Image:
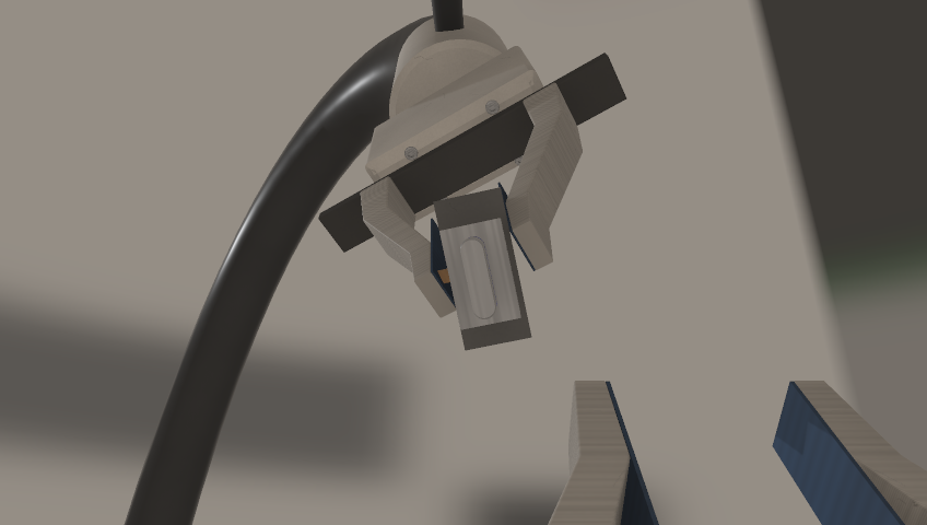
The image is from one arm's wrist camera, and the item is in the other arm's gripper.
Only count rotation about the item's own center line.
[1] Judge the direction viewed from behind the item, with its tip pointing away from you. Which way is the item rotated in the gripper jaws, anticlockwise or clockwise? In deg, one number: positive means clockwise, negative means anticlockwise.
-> -16

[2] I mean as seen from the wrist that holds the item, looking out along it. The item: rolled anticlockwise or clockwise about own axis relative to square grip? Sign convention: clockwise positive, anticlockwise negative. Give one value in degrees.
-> -16

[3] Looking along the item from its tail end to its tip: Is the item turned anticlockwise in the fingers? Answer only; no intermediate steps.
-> Yes
